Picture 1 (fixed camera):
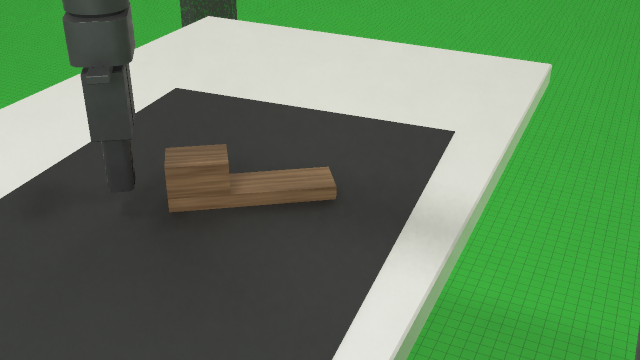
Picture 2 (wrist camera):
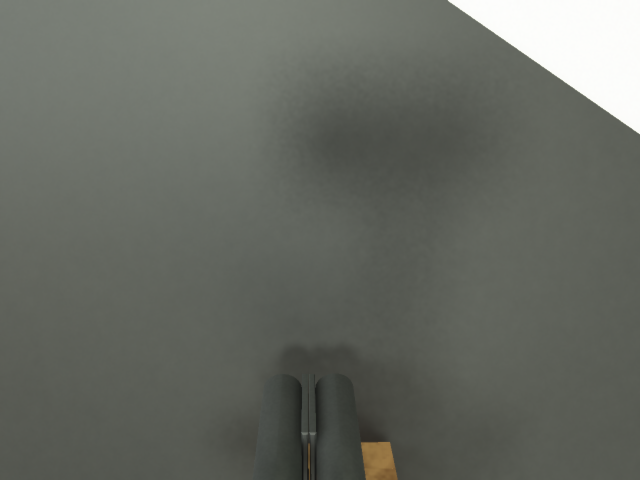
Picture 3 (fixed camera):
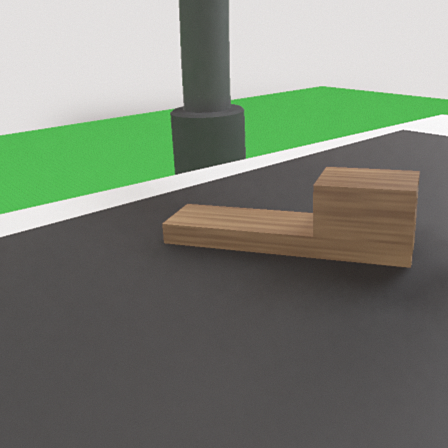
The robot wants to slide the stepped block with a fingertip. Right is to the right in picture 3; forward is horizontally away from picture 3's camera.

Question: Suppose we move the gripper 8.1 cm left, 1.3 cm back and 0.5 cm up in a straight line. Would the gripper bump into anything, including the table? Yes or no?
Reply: Yes
